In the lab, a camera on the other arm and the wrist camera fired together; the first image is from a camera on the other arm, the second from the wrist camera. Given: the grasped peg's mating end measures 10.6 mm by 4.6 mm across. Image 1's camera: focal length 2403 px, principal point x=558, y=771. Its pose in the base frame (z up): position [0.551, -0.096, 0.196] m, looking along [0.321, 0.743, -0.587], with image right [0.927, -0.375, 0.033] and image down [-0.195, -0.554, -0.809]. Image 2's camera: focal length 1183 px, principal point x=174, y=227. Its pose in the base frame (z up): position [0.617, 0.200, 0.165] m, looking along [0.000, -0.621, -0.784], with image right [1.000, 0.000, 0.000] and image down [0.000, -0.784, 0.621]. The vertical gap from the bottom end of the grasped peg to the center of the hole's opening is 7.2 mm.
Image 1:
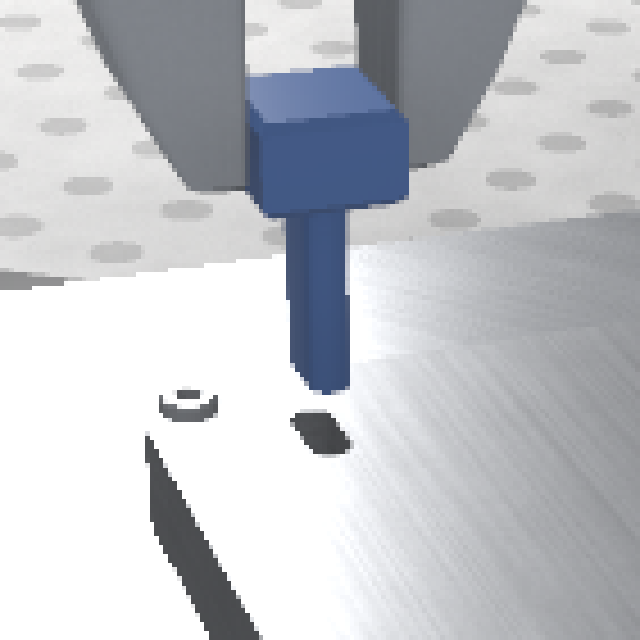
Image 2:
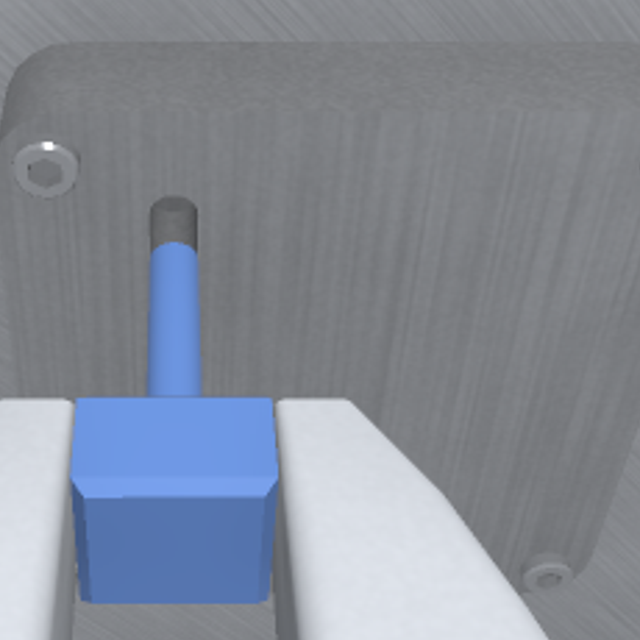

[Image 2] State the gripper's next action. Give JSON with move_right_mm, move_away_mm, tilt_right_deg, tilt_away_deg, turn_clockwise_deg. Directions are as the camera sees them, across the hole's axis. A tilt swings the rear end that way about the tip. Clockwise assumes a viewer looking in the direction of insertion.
{"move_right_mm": 0.0, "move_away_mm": 0.1, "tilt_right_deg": 0, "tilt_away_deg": 0, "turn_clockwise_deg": 0}
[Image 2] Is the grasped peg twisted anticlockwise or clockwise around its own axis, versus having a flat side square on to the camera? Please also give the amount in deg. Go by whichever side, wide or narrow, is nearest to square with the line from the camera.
0°
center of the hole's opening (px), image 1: x=321, y=432
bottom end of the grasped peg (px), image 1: x=319, y=371
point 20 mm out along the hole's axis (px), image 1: x=316, y=258
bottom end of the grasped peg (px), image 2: x=173, y=286
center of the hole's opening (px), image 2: x=173, y=239
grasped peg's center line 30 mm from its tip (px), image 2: x=174, y=550
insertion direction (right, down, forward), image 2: [0.00, -0.62, 0.78]
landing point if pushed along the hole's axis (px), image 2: x=173, y=238
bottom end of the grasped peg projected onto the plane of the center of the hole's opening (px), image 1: x=321, y=432
